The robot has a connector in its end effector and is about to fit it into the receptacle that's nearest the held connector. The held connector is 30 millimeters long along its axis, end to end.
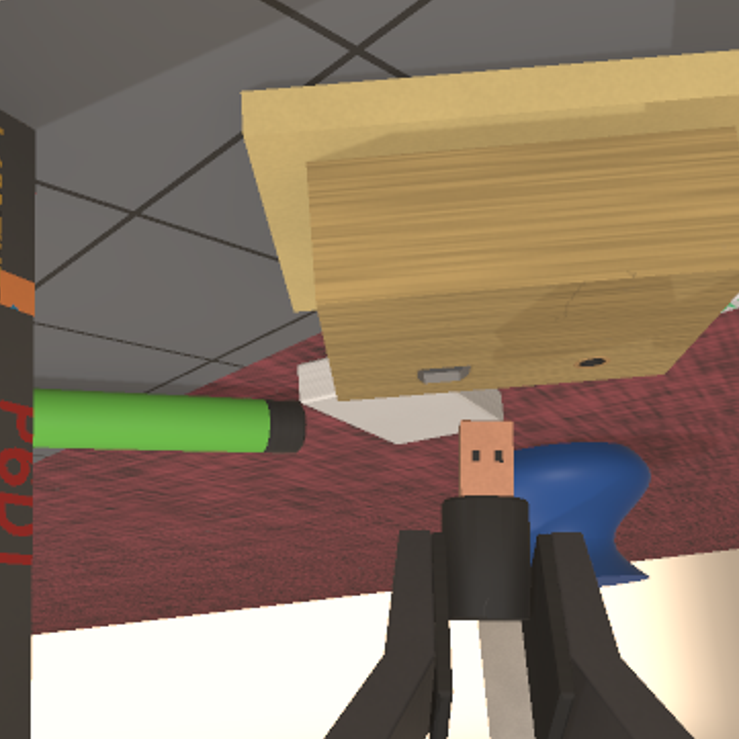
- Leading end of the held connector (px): (484, 425)
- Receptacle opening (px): (443, 374)
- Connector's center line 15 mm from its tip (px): (485, 520)
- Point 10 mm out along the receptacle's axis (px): (449, 433)
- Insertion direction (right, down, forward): [-0.08, -0.97, 0.24]
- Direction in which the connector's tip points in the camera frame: [0.02, -0.97, 0.24]
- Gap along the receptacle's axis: 11 mm
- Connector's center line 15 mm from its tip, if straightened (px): (494, 520)
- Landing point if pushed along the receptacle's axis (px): (477, 362)
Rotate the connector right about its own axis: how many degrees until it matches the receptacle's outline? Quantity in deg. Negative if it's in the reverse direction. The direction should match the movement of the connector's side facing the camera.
-1
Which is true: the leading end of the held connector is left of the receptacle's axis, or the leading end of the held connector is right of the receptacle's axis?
Right
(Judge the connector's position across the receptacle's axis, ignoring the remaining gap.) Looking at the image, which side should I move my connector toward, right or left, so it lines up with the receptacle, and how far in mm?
Left, 6 mm
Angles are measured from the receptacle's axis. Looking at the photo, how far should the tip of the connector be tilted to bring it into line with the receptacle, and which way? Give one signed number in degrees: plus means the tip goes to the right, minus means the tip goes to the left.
-6°
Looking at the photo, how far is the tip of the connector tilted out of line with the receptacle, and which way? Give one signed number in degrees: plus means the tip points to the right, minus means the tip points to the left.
6°
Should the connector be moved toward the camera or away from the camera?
away from the camera
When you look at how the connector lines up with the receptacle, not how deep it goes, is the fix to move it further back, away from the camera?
Yes
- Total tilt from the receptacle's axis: 6°
